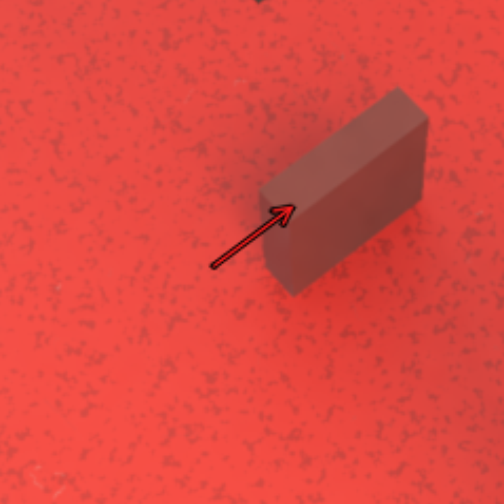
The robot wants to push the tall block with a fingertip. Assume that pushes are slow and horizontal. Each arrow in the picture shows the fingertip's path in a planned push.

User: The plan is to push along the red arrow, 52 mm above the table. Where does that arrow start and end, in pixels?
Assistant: From [213, 266] to [291, 207]

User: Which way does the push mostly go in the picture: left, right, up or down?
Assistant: right

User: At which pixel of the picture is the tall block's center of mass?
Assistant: [344, 194]

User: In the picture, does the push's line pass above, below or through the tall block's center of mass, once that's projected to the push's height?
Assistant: Through it

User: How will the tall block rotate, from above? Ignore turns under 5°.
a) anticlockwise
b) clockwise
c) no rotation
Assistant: c
